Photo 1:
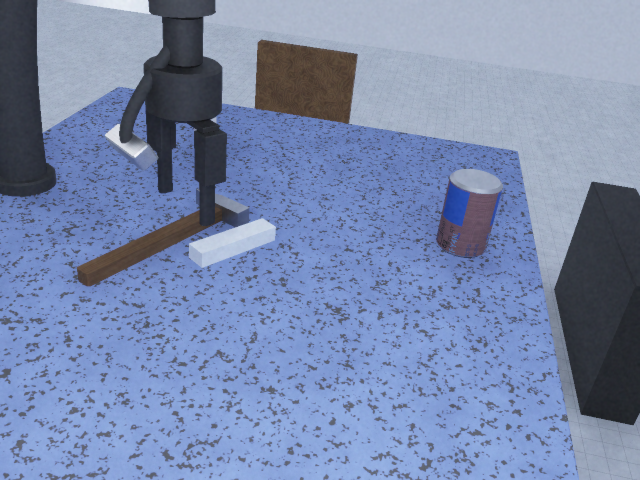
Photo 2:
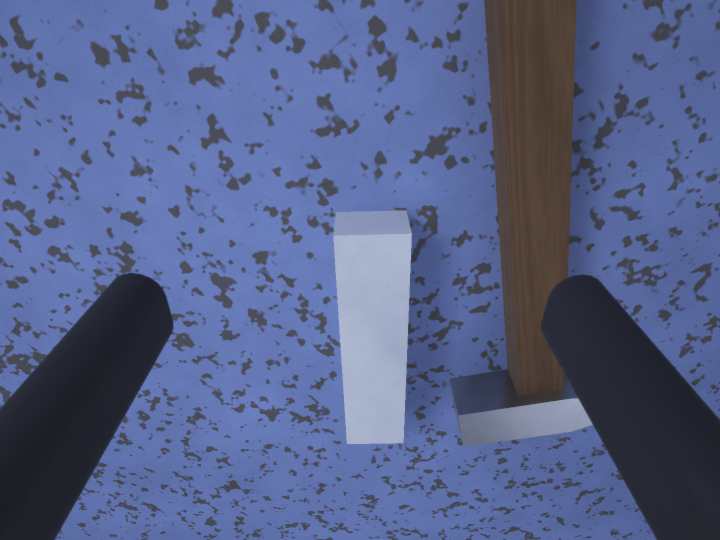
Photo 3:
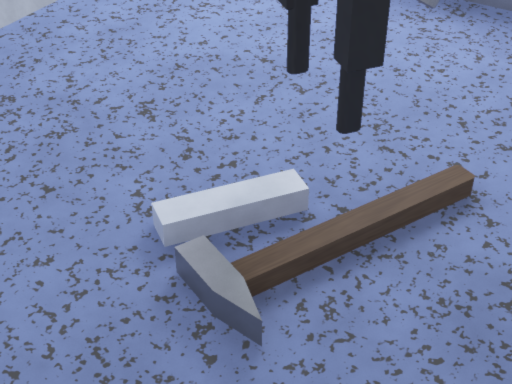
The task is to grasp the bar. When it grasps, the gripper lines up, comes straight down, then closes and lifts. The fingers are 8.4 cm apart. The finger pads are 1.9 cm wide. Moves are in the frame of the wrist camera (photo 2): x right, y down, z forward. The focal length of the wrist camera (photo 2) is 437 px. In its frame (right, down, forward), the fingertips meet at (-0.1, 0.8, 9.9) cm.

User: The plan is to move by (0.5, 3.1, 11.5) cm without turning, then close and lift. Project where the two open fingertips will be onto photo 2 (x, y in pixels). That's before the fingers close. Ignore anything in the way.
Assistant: (283, 350) and (454, 350)

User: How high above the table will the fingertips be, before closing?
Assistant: 0.9 cm

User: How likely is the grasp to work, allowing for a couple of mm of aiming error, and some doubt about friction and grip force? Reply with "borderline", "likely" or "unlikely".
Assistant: likely

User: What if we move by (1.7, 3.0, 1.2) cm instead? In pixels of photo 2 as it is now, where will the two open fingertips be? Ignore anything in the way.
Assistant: (260, 422) and (592, 423)

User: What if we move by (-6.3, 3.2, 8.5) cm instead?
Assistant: (107, 365) and (307, 366)

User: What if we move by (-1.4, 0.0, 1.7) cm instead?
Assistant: (146, 300) and (464, 301)

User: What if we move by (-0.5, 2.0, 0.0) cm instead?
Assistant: (151, 395) and (523, 396)

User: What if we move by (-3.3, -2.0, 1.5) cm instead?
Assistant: (69, 224) and (392, 225)

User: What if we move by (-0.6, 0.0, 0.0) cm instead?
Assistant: (143, 306) and (517, 307)

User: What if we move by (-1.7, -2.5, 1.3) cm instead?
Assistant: (128, 202) and (457, 204)
